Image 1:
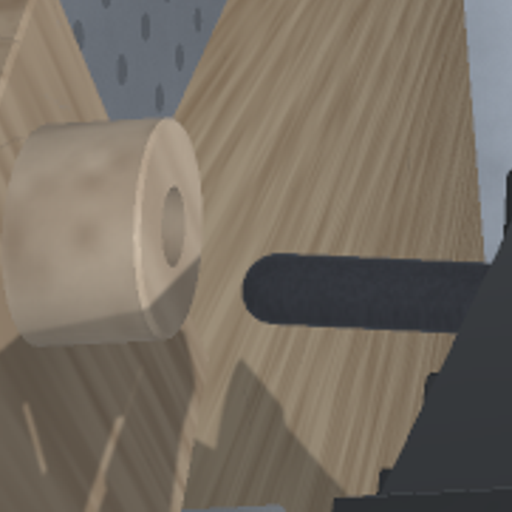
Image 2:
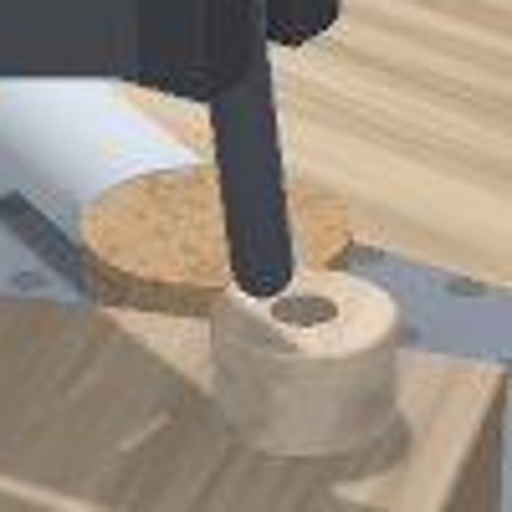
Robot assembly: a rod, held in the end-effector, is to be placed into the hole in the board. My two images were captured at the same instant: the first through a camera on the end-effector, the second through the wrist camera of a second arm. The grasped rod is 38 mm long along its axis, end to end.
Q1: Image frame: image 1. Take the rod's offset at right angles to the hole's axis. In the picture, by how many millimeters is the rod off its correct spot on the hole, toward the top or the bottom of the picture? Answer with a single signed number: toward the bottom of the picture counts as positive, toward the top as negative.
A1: +5 mm

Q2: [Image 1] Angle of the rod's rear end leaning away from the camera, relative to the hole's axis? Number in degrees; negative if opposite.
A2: -2

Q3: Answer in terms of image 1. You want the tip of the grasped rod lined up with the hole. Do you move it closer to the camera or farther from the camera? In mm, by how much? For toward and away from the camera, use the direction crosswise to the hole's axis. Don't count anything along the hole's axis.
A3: Closer, 5 mm

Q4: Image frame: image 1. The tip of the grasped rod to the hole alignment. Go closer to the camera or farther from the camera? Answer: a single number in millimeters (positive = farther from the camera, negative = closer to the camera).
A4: -5

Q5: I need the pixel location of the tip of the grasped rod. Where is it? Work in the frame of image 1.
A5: (243, 287)

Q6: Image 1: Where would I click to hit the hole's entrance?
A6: (173, 226)

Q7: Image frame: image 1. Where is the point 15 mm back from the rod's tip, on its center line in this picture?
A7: (417, 295)

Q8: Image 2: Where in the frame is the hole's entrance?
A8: (304, 310)

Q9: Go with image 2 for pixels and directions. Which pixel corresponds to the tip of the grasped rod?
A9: (266, 294)

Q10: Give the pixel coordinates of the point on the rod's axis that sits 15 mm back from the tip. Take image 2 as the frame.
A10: (246, 141)

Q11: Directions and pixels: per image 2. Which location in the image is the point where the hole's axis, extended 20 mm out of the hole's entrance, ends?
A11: (303, 110)

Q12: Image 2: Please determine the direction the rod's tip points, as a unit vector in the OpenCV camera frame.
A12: [0.06, 0.80, 0.60]

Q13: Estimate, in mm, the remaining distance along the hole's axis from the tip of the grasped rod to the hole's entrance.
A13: 5 mm

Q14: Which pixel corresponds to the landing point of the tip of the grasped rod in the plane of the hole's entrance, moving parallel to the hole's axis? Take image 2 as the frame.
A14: (266, 340)

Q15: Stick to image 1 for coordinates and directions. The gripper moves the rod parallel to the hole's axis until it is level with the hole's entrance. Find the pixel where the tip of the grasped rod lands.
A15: (188, 289)

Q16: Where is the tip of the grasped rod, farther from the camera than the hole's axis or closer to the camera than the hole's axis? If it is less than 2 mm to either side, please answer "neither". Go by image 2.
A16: Closer
